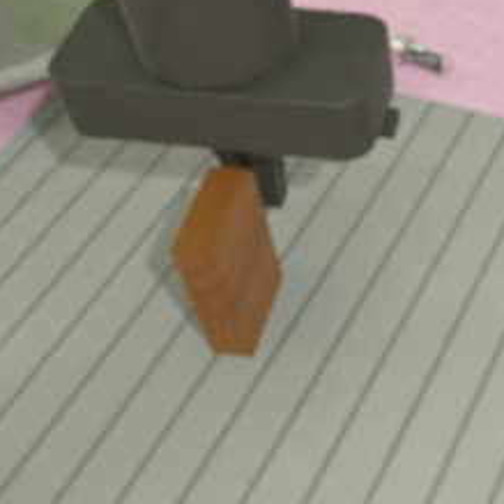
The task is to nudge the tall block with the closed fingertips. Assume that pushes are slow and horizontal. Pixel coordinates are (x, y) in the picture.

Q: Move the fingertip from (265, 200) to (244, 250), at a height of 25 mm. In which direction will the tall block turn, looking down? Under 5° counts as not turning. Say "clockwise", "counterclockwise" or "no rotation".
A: no rotation
